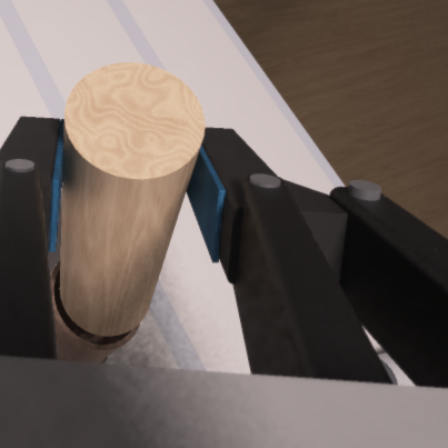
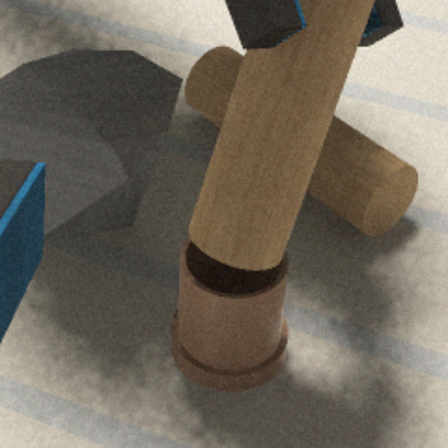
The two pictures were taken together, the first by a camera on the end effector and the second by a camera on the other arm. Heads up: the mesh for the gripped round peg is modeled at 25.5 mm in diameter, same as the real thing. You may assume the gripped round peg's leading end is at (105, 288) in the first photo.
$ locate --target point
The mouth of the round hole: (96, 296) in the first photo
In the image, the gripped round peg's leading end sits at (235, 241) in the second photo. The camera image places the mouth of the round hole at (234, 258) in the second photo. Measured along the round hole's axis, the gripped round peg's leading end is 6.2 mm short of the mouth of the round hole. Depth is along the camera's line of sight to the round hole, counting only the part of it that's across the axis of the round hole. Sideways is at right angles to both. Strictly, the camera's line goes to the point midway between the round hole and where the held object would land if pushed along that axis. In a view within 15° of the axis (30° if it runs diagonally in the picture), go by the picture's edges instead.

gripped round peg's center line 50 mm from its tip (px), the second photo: (293, 71)
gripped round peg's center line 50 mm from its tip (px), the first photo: (119, 204)
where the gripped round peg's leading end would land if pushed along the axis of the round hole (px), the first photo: (97, 296)
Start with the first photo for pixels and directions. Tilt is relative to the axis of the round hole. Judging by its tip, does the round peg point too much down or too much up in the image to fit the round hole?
down
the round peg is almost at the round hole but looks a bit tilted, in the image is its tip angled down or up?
its tip is angled down.
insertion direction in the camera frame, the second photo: [-0.02, 0.83, 0.56]
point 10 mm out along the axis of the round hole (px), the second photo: (235, 230)
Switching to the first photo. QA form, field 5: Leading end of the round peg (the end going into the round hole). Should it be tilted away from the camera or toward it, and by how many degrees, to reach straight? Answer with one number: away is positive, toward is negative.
-14.9°
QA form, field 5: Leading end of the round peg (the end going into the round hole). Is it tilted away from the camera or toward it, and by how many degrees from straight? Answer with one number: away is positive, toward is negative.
14.9°
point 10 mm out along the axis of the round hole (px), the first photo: (110, 284)
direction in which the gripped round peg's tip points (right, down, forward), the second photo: [-0.27, 0.90, 0.34]
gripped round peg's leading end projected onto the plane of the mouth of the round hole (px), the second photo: (234, 259)
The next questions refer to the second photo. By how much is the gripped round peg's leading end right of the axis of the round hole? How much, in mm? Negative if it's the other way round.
0.0
